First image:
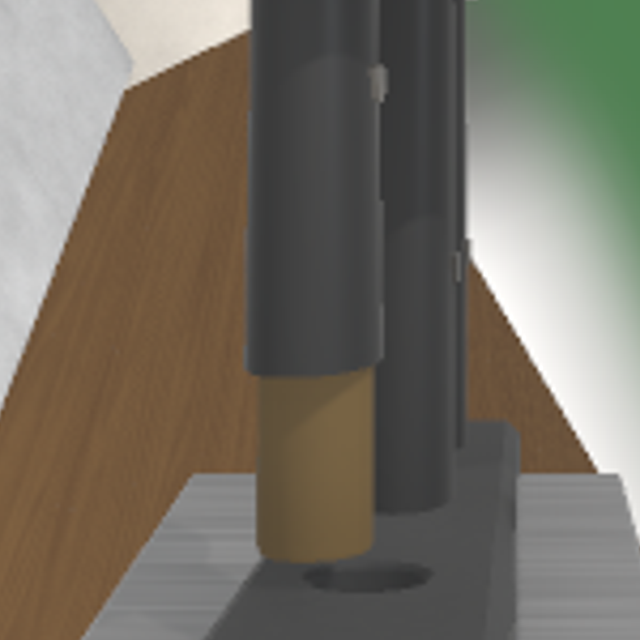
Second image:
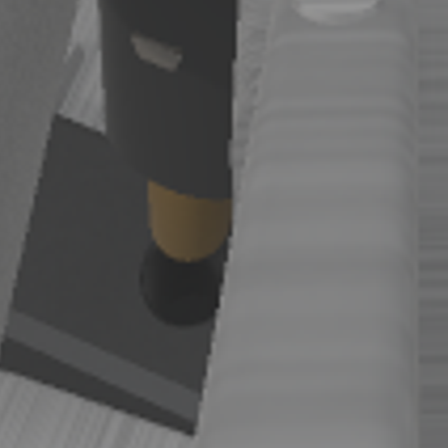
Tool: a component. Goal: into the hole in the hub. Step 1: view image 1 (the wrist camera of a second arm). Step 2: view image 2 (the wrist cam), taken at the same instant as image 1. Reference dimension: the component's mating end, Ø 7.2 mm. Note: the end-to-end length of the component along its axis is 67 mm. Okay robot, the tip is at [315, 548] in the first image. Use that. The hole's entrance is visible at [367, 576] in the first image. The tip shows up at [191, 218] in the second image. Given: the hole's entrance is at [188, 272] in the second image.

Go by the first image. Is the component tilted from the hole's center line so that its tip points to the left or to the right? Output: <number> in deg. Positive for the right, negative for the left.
1
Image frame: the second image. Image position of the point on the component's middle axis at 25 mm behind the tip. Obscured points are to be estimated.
[181, 32]
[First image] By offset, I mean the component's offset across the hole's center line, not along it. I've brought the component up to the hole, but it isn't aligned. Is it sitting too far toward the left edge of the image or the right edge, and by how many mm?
The left edge, 3 mm
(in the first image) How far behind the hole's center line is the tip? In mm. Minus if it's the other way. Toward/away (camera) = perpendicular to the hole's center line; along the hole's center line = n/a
-1
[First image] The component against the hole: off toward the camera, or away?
toward the camera
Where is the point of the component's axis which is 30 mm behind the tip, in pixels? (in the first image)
[314, 59]
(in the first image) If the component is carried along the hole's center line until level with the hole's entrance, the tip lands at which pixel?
[314, 580]
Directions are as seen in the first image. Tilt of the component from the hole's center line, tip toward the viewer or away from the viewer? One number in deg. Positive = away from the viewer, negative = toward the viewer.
1
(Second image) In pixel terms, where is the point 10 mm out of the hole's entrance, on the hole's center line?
[185, 206]
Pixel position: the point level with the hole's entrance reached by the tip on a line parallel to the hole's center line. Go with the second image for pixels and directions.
[192, 230]
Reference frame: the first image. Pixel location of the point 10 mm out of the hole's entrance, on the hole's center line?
[370, 407]
